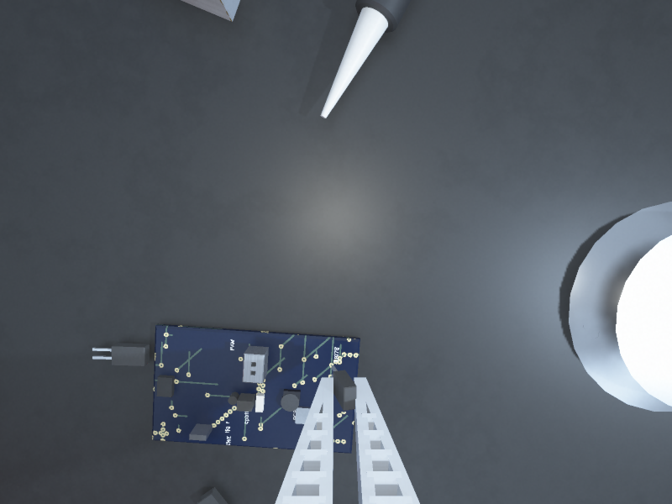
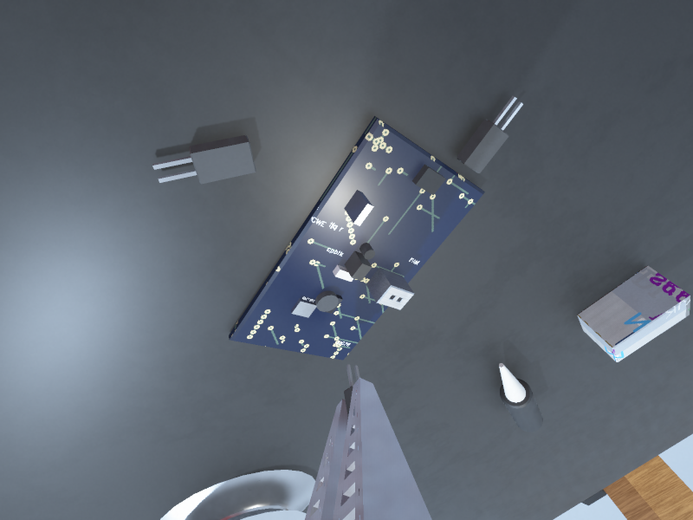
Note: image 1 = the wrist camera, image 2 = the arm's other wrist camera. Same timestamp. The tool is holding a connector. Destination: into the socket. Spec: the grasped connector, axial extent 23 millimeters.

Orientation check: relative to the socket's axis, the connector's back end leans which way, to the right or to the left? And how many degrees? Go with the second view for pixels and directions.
left, 13°
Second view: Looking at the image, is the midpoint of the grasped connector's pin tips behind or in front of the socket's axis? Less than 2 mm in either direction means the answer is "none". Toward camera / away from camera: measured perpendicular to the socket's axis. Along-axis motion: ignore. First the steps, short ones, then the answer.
The second view: leading end at (351, 365), socket at (396, 298)
The first view: leading end at (332, 371), socket at (253, 369)
Let g be the gap along the axis, d the offset away from the second view's camera, and s the offset to the right in the second view
s ≈ -24.5 mm
In the second view it looks 12.0 mm out along the axis: 0.79 g + 0.61 d + 0.07 s = 12.0
In the first view it looks -12.8 mm out along the axis: 0.41 g - 0.9 d - 0.14 s = -12.8
Solving: g = 2.5 mm, d = 19.2 mm
Final answer: behind
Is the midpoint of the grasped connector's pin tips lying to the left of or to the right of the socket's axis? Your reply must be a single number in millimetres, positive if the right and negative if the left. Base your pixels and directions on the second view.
-24.5
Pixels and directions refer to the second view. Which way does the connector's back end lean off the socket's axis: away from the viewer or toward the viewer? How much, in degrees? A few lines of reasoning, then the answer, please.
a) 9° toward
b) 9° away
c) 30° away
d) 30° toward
Leading end at (351, 365)
10 mm back along its center line: (357, 392)
If it were straight, that would be at (361, 388)
The difference has a component of 2.2 px away from the viewer
At about 1.5 px/mm, that's 2.2 / 1.5 = 1.5 mm
Its back end leans asin(1.5 / 10) = 9° that way, so its leading end points toward the viewer
Final answer: b
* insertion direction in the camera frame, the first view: [0.00, -0.09, 1.00]
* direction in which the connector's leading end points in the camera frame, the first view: [-0.27, -0.11, 0.96]
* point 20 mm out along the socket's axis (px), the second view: (424, 343)
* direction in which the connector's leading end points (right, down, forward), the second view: [-0.17, -0.78, 0.60]
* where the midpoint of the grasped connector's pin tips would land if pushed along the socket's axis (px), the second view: (349, 360)
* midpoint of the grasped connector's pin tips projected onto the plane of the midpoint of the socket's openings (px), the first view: (332, 368)
